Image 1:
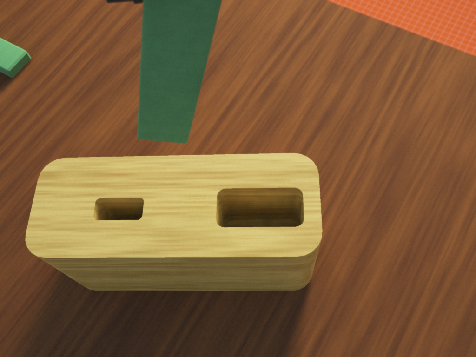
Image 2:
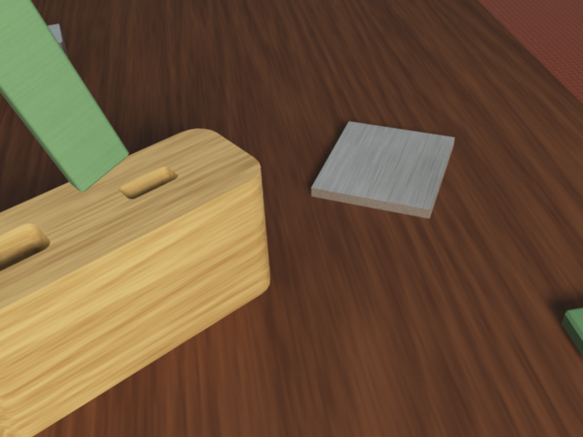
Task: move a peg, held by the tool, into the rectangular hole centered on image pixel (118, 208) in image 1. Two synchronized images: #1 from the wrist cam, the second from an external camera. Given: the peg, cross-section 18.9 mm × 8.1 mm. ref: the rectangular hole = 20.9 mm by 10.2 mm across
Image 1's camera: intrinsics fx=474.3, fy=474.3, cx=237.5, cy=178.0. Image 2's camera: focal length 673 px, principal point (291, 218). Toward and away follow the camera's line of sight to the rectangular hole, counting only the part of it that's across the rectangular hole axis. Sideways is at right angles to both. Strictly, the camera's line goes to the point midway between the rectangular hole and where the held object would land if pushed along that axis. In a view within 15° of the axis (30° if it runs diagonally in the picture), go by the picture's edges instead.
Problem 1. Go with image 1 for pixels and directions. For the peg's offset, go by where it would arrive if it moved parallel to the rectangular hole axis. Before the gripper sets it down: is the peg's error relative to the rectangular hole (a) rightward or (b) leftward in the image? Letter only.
a

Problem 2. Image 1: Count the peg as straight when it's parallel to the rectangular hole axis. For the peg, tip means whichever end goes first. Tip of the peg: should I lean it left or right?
Right.

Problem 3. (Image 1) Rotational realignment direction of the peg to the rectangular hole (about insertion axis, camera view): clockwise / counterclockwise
clockwise

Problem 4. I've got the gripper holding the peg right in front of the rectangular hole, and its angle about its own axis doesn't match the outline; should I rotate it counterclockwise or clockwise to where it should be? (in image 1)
Rotate it 2° clockwise.

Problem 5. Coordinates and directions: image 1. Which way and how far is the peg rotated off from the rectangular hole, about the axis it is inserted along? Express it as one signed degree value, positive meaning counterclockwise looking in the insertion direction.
+2°

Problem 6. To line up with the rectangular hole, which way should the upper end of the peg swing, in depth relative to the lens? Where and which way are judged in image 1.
Away from the lens

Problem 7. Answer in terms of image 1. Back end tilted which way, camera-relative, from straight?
Toward the camera.

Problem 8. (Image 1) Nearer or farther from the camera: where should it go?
nearer

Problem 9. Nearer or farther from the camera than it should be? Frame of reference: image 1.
farther
